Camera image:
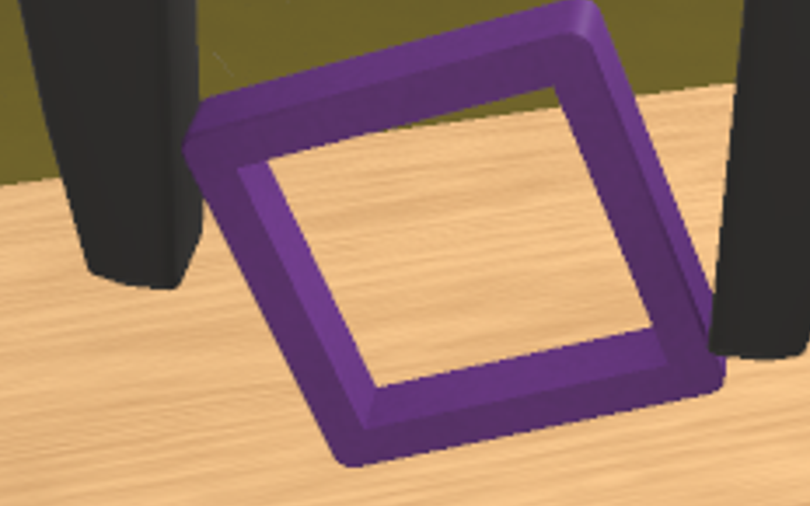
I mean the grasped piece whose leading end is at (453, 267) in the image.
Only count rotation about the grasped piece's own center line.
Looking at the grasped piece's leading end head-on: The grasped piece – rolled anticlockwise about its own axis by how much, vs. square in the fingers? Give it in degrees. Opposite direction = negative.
23.1
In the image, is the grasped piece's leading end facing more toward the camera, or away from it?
Toward
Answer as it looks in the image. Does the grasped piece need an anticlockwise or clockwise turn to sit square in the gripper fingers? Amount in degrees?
Clockwise, 23.1°
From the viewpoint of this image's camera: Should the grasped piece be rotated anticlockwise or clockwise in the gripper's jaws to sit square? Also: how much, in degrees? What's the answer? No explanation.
Clockwise, 23.1°
